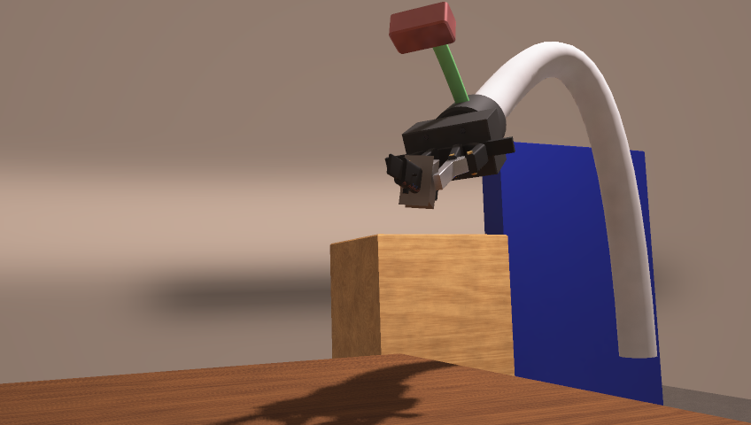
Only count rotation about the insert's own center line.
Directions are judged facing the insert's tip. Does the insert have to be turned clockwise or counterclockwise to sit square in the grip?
counterclockwise
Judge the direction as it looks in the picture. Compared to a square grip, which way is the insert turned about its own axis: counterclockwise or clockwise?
clockwise
